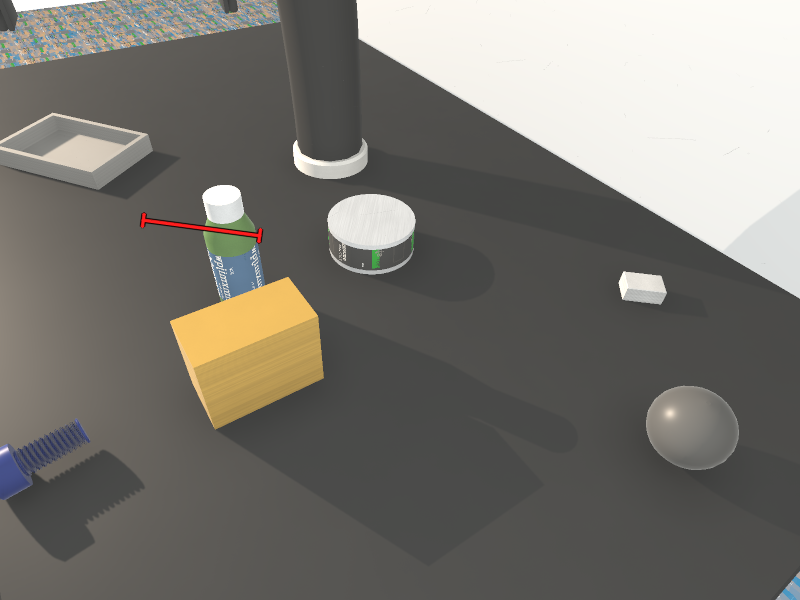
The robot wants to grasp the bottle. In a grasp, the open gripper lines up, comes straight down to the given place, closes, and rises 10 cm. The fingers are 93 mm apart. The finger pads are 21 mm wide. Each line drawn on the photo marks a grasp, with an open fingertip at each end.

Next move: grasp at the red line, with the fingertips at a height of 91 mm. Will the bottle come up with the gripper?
No.
